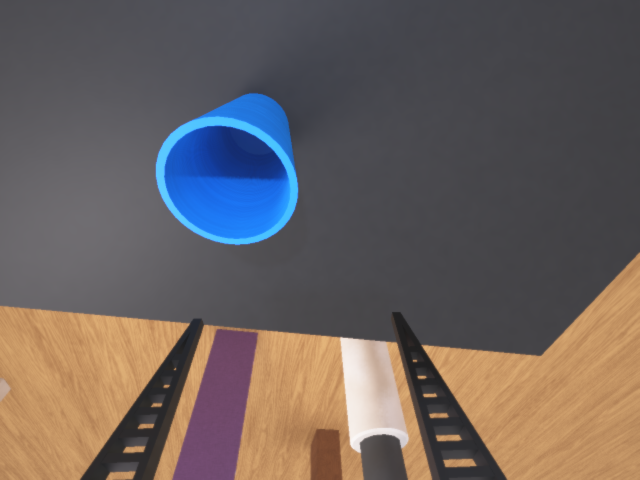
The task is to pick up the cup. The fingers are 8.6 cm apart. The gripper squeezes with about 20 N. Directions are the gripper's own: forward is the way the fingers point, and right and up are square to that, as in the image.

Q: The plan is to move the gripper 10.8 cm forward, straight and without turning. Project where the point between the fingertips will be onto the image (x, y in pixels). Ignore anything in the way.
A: (302, 203)

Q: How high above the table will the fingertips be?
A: 2.8 cm

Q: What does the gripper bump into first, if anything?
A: Nothing

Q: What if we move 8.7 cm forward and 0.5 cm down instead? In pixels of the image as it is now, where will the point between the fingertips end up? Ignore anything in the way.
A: (302, 225)

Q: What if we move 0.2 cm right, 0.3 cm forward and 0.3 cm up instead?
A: (301, 309)
